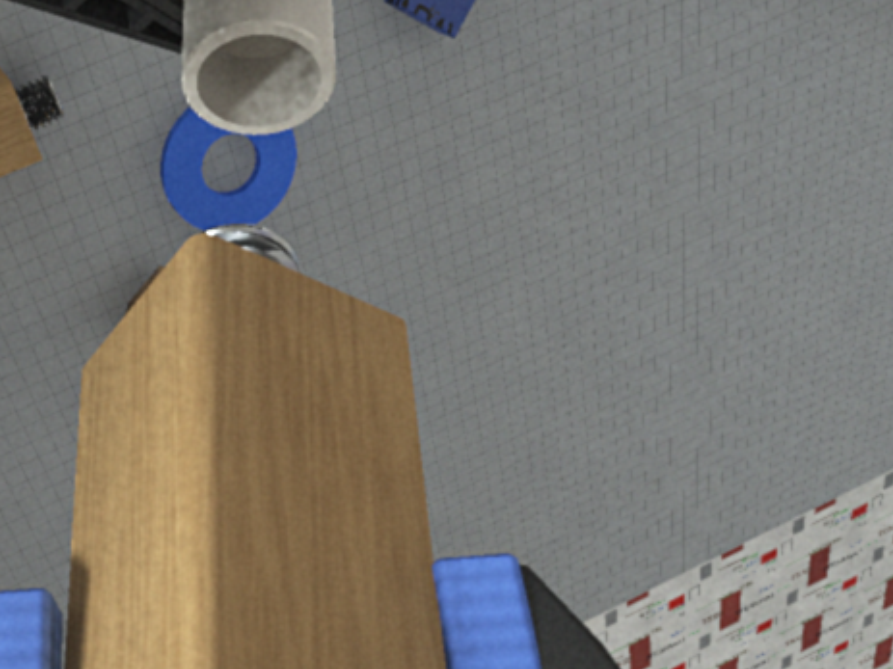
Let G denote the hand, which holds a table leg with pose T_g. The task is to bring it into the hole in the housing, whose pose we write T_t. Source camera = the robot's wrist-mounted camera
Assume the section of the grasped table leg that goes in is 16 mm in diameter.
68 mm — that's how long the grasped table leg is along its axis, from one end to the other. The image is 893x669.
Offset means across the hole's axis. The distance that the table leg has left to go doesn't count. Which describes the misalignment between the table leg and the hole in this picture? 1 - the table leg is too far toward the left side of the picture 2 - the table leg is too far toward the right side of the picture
1

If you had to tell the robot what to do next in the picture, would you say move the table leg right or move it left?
I'd say move it right.

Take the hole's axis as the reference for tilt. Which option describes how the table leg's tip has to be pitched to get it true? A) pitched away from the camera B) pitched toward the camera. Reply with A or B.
B

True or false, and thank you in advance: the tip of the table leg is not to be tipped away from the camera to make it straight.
True

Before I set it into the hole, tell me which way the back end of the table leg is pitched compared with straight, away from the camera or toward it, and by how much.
Toward the camera by 9°
